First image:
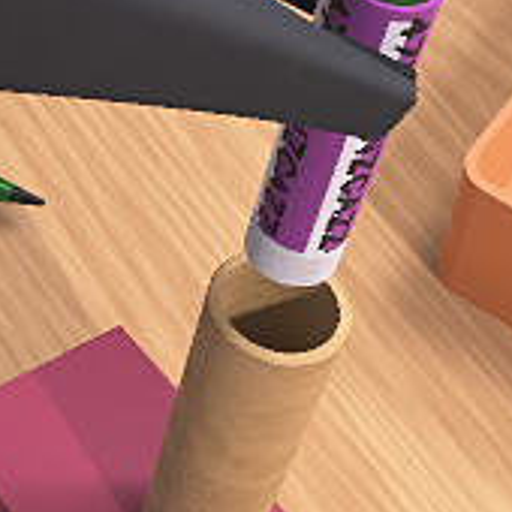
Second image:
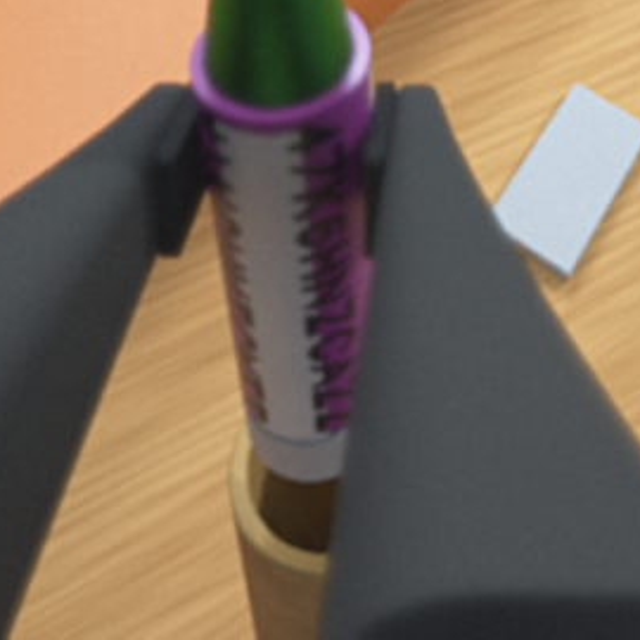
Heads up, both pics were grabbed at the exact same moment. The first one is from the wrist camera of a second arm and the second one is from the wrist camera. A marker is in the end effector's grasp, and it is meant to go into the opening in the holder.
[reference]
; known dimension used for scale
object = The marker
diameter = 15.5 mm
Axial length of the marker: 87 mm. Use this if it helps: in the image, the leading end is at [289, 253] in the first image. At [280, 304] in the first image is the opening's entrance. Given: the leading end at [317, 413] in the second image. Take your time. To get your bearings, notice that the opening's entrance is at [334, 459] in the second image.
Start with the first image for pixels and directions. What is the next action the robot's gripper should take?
It's lined up and straight, so guide it straight in.
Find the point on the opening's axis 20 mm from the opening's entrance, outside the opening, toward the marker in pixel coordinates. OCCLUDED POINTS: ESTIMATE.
[310, 222]
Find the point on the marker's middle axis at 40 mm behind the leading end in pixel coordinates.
[358, 60]
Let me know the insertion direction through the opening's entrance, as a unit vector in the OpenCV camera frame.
[-0.20, 0.55, 0.81]
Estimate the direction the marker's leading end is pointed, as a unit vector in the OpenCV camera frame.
[-0.20, 0.55, 0.81]
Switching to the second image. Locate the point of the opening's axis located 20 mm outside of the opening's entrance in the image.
[325, 357]
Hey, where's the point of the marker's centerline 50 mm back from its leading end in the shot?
[284, 93]
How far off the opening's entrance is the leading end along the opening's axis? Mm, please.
11.3 mm
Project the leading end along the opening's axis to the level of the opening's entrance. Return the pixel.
[322, 468]
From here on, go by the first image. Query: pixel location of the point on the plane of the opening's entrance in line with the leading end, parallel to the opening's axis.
[273, 297]
